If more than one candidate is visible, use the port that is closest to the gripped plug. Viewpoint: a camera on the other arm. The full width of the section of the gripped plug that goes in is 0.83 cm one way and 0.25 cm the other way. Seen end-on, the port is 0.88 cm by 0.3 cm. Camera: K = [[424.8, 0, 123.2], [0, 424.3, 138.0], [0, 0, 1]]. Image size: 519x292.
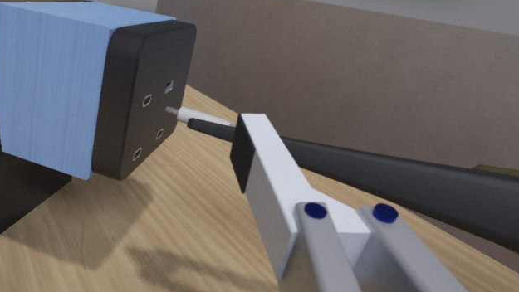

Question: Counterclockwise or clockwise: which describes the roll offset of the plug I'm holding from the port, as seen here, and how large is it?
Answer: Clockwise, 16°.

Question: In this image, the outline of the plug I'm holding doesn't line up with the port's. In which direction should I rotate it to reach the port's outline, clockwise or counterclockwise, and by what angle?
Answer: Counterclockwise, 16°.

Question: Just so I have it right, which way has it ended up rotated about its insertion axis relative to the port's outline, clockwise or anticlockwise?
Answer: Clockwise

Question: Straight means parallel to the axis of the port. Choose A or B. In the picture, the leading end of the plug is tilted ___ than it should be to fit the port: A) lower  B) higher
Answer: B

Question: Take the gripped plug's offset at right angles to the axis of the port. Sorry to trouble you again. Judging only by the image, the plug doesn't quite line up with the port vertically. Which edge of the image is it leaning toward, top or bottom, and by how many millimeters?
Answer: Bottom, 1.3 mm

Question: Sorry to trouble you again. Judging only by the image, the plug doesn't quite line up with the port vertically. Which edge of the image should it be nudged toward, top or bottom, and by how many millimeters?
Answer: Top, 1.3 mm

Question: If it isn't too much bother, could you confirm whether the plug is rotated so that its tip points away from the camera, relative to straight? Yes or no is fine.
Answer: Yes

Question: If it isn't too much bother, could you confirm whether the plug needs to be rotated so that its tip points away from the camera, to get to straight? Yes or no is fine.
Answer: No

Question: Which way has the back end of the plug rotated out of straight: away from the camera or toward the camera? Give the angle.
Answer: Toward the camera, 10°
